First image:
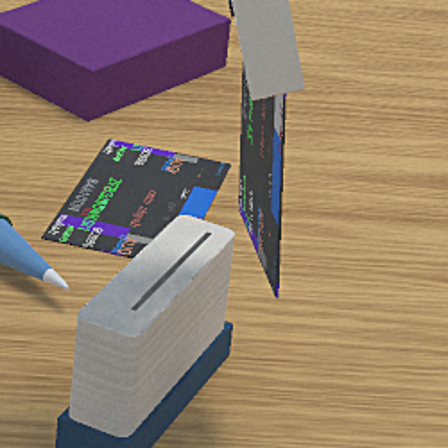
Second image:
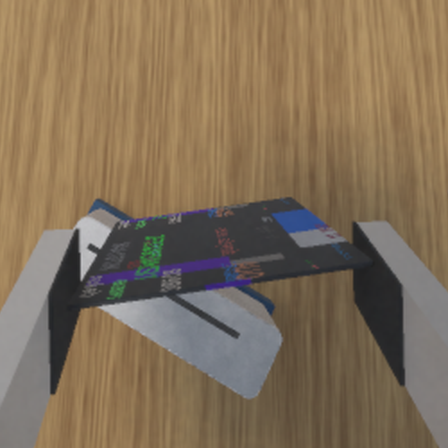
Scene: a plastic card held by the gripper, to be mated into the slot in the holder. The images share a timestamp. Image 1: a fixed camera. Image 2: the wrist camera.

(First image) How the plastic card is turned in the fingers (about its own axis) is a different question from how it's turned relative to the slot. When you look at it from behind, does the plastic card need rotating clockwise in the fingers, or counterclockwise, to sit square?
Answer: clockwise

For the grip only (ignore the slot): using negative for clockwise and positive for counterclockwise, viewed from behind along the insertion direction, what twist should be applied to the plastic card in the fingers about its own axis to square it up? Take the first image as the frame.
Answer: -6°

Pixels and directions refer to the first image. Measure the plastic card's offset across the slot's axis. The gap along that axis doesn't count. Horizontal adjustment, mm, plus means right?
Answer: -26.4 mm

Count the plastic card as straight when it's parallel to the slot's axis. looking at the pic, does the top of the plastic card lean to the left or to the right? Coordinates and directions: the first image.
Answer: left

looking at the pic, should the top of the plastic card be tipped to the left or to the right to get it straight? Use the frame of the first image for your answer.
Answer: right

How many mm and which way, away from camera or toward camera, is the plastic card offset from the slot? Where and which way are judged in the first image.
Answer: 10.0 mm toward the camera.

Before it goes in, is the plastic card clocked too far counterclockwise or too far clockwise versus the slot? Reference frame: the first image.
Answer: counterclockwise

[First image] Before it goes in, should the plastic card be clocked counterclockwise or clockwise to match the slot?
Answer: clockwise

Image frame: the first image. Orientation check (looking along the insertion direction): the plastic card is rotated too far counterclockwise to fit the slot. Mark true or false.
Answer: True
